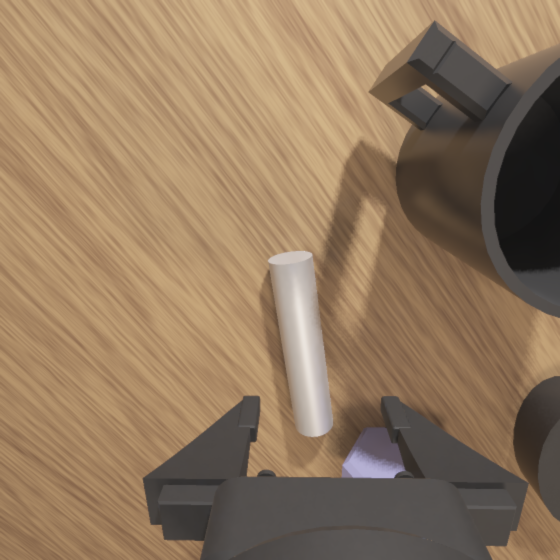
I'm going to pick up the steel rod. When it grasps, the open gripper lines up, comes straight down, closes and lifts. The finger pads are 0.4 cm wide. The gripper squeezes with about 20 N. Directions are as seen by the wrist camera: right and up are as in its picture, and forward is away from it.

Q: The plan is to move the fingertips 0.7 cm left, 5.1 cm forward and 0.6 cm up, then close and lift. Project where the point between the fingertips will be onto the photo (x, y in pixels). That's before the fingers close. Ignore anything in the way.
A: (295, 360)

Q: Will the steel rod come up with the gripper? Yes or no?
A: No

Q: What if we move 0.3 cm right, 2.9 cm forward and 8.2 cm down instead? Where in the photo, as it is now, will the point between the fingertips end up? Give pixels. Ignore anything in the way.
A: (319, 558)

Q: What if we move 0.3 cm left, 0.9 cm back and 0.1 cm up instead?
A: (315, 409)

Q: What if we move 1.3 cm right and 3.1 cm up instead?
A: (354, 321)

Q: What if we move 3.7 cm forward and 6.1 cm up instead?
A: (311, 252)

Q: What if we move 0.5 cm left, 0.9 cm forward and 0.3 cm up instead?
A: (304, 389)

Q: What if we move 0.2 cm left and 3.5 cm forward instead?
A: (307, 378)

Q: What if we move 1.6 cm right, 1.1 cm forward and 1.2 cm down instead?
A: (354, 421)

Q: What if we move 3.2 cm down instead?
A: (320, 486)
